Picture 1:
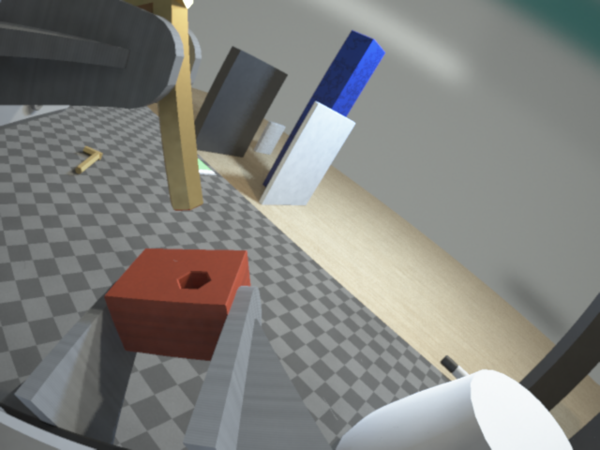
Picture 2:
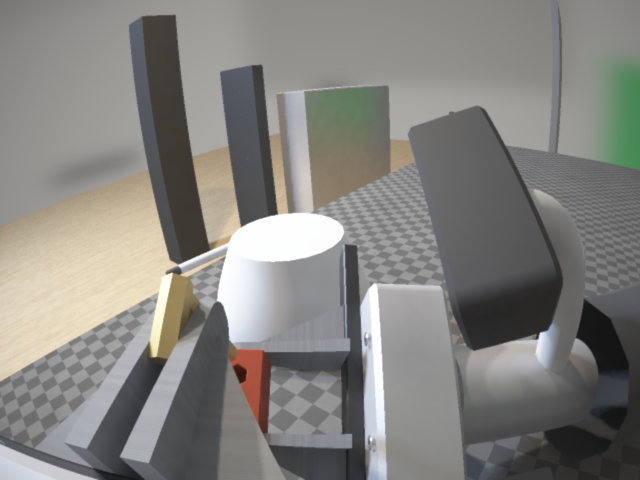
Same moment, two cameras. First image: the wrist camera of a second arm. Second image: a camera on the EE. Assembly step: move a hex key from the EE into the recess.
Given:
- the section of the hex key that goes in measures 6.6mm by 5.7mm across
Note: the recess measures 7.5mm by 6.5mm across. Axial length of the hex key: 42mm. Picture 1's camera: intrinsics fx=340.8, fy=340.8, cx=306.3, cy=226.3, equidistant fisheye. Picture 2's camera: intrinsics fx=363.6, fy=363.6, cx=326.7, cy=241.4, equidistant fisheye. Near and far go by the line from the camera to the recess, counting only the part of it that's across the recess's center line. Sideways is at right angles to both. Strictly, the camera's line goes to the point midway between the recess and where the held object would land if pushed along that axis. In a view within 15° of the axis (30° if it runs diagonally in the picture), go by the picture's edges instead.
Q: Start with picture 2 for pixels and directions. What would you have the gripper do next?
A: Shift the hex key 1.5 mm left and 2.0 mm toward the bottom of the picture. Then push it straight in.
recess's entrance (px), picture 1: (193,279)
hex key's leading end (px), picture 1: (187,205)
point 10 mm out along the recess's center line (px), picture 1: (185,237)
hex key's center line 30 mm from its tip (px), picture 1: (170,41)
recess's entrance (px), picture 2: (237,374)
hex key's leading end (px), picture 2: (227,353)
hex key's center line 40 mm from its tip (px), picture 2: (172,292)
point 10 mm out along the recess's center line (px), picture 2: (228,367)
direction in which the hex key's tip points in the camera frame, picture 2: [0.03, 0.56, 0.83]
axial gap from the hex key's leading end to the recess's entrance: 17.4 mm
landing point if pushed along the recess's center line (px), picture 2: (241,369)
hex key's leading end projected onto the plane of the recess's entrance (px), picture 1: (200,283)
